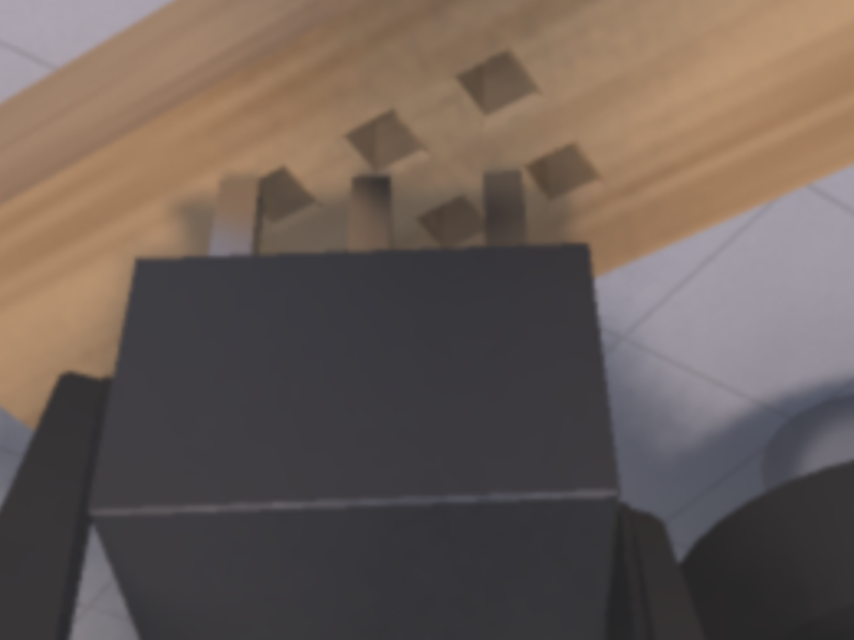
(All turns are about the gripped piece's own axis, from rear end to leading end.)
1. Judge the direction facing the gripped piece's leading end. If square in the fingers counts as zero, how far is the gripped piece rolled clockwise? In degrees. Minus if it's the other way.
25
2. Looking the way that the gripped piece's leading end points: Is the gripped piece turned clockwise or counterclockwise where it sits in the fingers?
Counterclockwise
